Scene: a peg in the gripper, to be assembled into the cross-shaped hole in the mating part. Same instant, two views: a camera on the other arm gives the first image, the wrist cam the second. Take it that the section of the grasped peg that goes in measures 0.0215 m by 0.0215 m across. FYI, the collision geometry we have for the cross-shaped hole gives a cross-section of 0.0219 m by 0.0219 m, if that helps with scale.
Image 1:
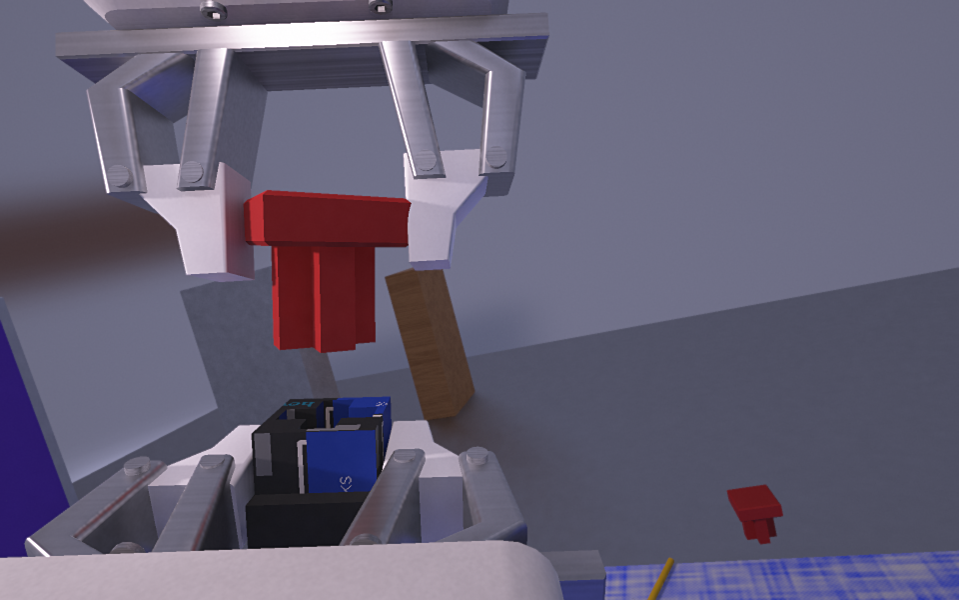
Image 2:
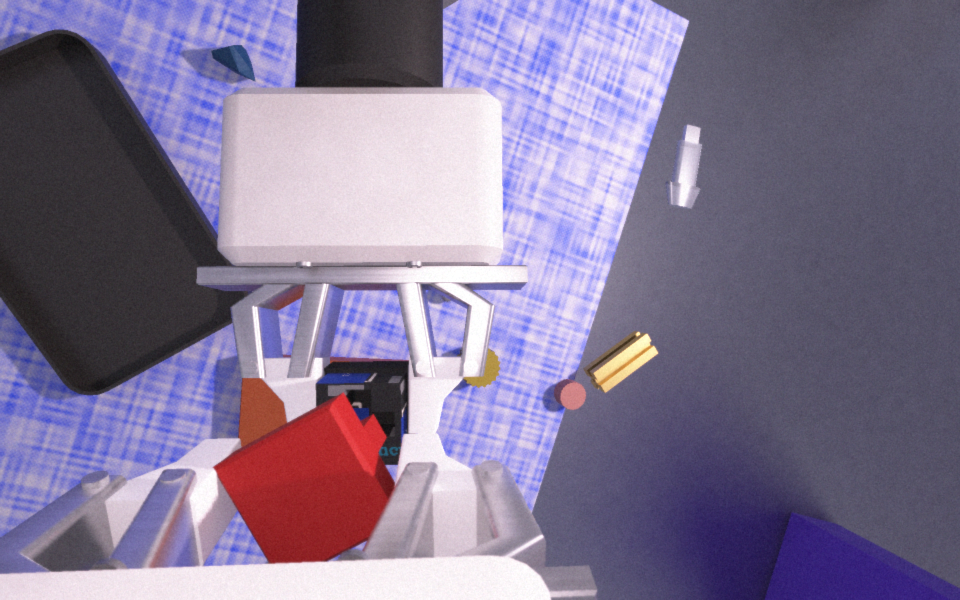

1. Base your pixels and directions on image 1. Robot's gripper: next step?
Roll the peg 28 degrees clockwise, as seen from its back end. Then slide it straight in.
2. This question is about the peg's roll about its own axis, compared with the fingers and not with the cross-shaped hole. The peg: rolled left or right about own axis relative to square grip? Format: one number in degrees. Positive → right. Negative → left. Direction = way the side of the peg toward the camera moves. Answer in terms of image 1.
28
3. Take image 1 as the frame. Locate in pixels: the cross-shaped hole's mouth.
[328, 413]
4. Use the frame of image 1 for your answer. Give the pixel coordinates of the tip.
[325, 343]
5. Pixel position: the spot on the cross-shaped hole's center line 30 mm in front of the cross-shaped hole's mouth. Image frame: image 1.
[322, 285]
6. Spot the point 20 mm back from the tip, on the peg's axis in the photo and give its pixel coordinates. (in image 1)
[324, 256]
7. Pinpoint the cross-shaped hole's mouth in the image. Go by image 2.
[359, 424]
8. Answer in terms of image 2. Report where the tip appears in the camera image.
[346, 443]
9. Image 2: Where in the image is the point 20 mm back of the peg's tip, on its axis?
[324, 472]
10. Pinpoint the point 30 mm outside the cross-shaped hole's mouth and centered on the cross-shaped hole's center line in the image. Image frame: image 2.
[333, 462]
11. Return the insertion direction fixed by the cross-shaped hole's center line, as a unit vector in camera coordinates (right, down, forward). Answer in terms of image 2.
[-0.01, -0.09, 1.00]
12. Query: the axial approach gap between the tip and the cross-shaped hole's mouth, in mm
16.6
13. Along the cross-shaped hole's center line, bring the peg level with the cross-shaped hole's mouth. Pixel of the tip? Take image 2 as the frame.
[358, 424]
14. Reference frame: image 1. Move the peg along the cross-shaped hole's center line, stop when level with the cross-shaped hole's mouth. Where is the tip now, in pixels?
[328, 413]
